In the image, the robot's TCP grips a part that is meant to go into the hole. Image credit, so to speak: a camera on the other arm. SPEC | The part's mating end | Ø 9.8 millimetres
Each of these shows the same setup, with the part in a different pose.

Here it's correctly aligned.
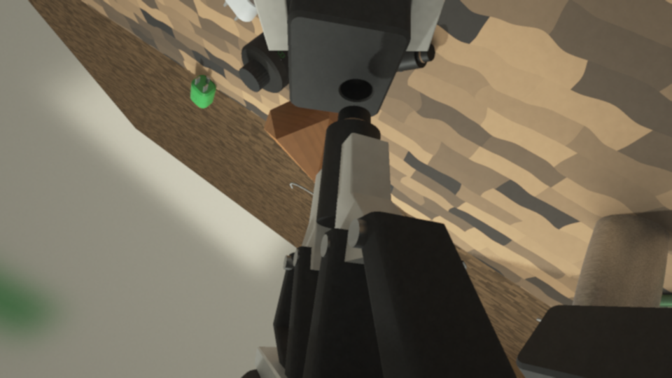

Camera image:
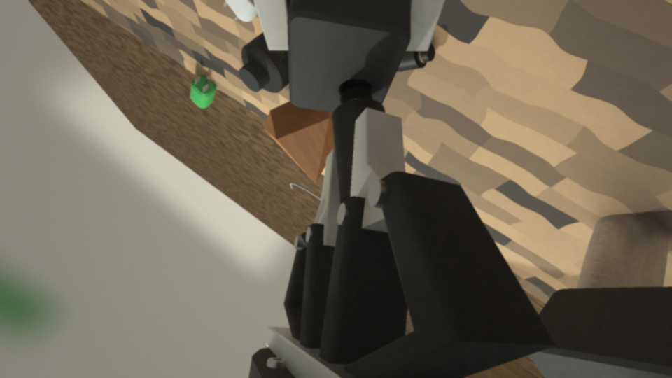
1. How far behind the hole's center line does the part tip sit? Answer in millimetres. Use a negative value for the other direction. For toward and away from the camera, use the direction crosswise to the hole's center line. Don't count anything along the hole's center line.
0

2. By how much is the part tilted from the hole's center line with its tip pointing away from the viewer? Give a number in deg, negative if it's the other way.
-0.3

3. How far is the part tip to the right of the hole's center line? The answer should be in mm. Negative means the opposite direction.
0

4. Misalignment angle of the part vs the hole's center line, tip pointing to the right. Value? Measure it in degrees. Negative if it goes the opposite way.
-9.8

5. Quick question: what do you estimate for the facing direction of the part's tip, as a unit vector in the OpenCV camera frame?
[-0.09, -0.93, 0.35]

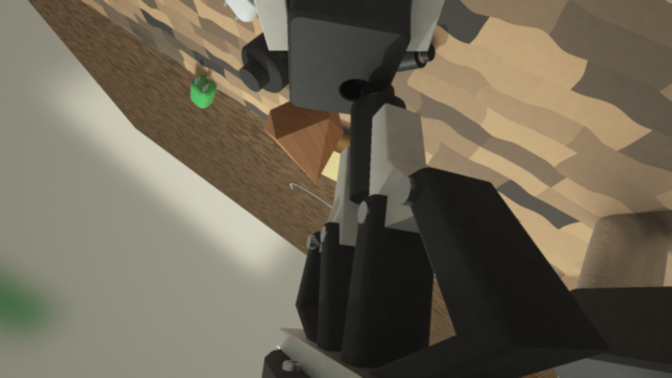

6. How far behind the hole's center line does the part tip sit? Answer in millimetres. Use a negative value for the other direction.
-3

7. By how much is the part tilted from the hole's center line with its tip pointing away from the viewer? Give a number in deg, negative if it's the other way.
-2.1

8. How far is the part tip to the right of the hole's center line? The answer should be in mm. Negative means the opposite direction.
6

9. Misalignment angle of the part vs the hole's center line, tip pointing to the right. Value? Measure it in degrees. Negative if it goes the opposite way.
-3.1

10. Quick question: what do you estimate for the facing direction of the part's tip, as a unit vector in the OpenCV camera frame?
[0.02, -0.95, 0.32]

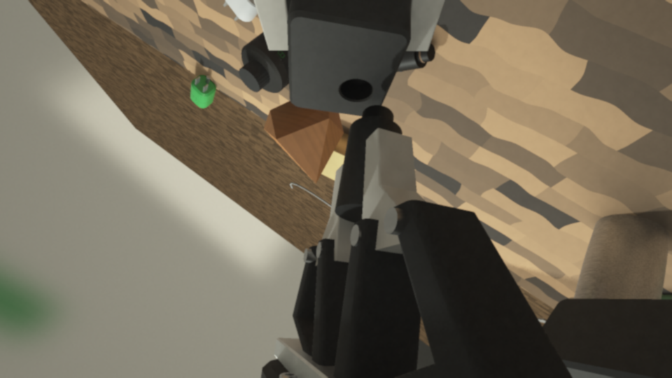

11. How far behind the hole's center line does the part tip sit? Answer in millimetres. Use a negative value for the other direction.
4

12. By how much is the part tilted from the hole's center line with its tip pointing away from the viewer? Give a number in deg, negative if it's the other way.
3.6

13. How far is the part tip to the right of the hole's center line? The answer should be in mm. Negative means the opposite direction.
7

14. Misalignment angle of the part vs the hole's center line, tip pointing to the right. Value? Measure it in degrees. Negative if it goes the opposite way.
4.7

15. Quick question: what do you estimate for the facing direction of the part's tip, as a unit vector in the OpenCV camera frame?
[0.16, -0.90, 0.40]

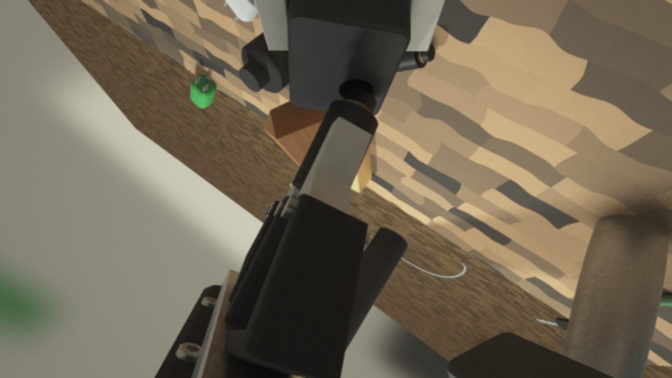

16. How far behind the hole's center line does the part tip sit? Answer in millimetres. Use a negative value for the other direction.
1

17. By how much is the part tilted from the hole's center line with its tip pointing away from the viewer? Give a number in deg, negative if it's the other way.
-7.3

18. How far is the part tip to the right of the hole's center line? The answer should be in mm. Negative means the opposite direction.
2

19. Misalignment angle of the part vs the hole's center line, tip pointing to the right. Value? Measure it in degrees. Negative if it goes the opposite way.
19.3

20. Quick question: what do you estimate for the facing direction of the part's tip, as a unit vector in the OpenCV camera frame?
[0.40, -0.89, 0.20]

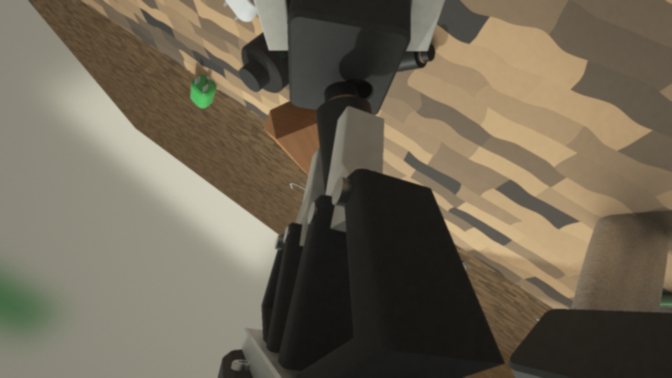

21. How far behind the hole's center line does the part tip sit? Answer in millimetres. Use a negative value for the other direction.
-4

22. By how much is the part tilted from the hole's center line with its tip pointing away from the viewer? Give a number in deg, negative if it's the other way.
-6.4

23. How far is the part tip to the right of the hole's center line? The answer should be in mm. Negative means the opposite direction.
-5

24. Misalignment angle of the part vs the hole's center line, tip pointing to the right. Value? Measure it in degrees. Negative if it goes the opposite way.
-11.9

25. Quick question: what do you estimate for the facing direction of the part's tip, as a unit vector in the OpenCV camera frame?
[-0.13, -0.96, 0.24]

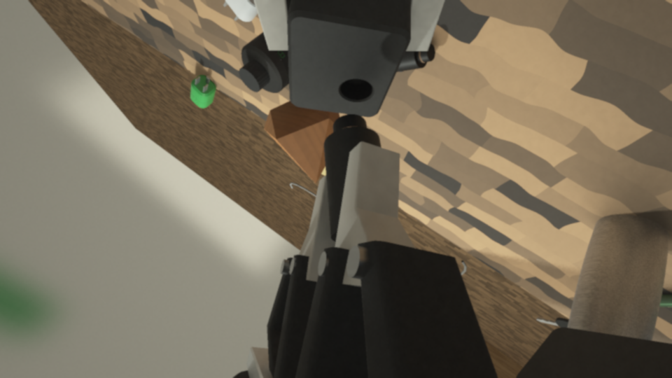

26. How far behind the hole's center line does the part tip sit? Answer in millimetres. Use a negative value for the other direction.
-1

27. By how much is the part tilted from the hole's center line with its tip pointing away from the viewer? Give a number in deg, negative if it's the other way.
4.2

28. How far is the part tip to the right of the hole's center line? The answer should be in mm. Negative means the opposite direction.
-1

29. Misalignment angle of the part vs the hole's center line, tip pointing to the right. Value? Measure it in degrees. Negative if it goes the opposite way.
-9.5

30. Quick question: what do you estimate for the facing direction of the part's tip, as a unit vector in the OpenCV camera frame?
[-0.09, -0.90, 0.42]

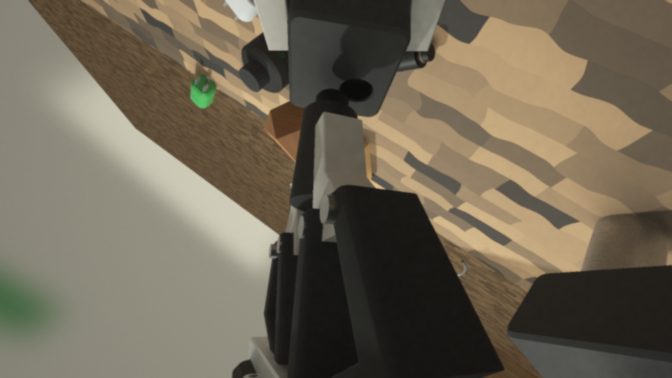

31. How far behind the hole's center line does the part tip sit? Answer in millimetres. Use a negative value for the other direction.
-2

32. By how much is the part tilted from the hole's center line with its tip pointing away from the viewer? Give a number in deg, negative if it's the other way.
1.7

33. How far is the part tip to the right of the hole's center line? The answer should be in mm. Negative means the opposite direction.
-7

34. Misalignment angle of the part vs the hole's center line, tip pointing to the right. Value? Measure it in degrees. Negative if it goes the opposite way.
0.2

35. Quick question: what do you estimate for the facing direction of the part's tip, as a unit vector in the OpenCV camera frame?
[0.08, -0.92, 0.38]
